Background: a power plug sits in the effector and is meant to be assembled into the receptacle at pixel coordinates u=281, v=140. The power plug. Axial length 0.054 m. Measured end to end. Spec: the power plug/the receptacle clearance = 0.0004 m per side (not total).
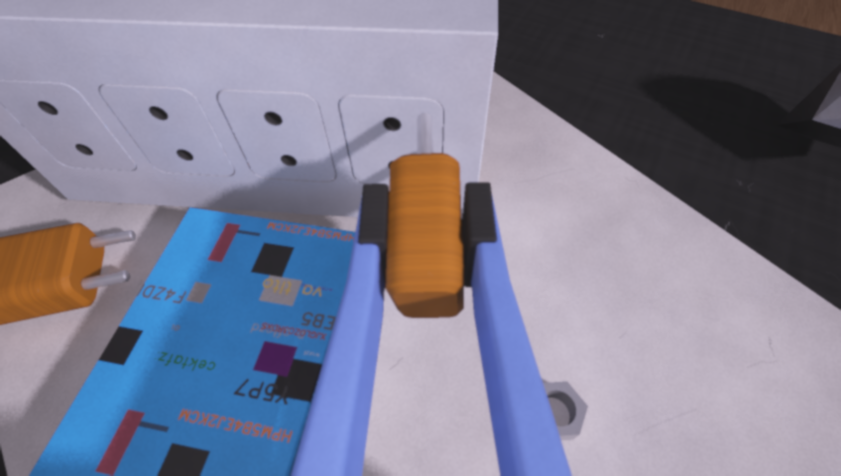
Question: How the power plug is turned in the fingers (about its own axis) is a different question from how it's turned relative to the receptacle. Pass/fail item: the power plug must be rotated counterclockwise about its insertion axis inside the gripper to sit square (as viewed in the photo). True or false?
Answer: False
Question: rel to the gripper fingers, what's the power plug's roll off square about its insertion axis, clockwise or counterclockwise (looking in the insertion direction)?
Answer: counterclockwise
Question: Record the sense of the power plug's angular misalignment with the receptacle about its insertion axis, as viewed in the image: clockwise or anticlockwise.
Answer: anticlockwise
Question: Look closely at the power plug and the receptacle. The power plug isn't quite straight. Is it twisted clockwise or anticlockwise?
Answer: anticlockwise
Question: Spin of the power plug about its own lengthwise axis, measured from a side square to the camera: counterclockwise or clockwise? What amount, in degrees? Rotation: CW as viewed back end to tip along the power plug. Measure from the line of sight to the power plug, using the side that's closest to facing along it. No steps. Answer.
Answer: counterclockwise, 4°
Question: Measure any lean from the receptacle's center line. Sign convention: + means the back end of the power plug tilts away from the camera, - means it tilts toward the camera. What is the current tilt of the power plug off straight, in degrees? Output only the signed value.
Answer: +10
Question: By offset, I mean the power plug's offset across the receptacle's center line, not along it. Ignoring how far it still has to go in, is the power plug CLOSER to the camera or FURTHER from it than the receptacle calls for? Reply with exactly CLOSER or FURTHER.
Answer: CLOSER
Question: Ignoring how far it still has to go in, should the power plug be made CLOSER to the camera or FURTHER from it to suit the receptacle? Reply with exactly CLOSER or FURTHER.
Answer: FURTHER
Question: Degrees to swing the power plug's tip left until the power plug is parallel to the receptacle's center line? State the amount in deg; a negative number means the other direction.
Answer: -8
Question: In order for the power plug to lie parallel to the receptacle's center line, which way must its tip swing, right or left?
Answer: right
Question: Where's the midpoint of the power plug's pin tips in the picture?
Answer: (427, 135)
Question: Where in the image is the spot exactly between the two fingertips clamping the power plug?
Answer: (427, 210)
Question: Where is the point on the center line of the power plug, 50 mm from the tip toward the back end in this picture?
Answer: (427, 293)
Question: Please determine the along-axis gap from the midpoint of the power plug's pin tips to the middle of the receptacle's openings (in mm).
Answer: 3.7 mm
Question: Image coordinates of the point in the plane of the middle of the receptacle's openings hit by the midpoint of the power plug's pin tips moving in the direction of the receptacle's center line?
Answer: (428, 127)
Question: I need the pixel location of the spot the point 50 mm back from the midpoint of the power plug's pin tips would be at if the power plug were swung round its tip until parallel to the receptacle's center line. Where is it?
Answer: (410, 277)
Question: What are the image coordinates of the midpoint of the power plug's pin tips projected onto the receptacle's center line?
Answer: (278, 148)
